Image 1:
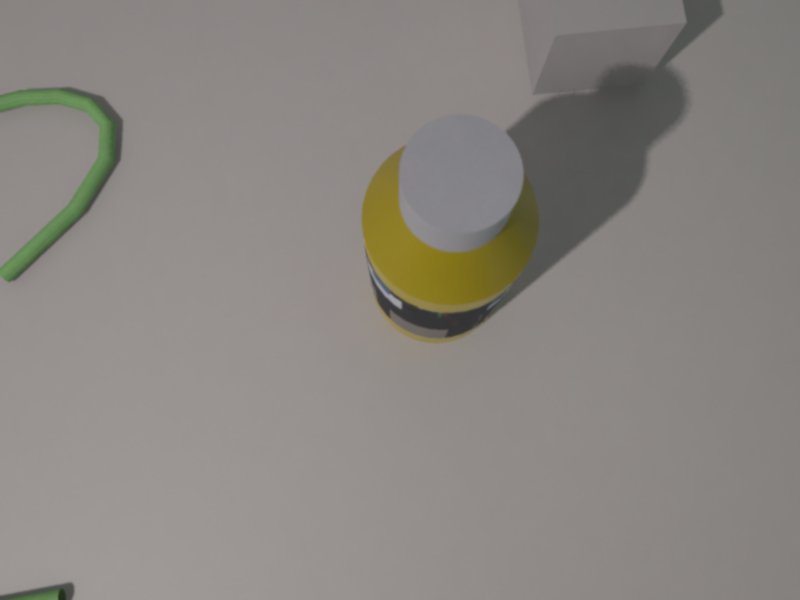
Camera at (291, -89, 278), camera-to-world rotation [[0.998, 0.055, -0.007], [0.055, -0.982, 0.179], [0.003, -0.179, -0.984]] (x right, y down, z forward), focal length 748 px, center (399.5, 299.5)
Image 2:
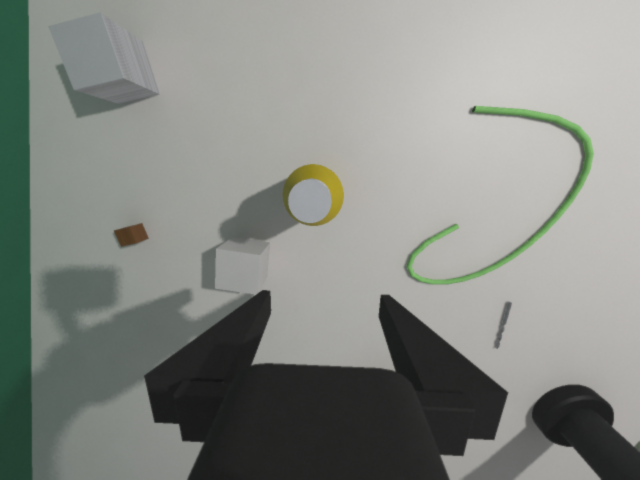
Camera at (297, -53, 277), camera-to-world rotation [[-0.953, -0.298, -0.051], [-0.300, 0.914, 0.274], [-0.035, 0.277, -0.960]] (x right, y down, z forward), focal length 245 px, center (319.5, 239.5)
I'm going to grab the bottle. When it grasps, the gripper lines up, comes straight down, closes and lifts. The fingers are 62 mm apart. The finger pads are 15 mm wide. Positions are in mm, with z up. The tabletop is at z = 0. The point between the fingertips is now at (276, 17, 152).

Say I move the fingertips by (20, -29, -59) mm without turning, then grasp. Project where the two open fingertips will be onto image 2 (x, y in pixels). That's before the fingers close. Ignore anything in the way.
(273, 222) and (353, 224)

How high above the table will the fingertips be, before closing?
93 mm

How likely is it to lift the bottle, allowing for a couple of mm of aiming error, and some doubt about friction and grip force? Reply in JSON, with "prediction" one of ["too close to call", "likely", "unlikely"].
{"prediction": "unlikely"}

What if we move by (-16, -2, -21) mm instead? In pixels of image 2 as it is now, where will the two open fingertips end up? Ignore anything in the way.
(302, 288) and (396, 292)

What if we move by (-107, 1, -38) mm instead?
(420, 316) and (504, 320)

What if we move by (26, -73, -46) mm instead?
(276, 162) and (369, 164)

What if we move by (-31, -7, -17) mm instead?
(326, 291) and (425, 295)

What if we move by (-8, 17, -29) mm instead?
(285, 303) and (372, 306)

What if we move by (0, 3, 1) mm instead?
(269, 306) and (377, 310)

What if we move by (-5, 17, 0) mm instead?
(272, 328) and (377, 332)

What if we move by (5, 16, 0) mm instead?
(257, 321) and (362, 325)
